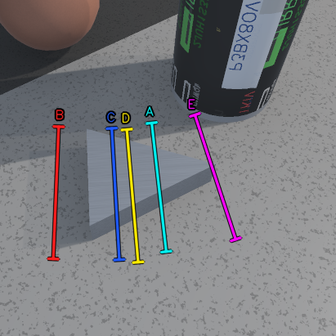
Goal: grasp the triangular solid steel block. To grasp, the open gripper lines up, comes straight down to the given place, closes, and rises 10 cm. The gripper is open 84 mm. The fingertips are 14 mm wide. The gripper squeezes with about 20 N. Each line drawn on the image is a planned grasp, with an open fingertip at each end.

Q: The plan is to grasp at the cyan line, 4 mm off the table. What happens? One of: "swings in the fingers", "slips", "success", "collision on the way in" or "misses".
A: success
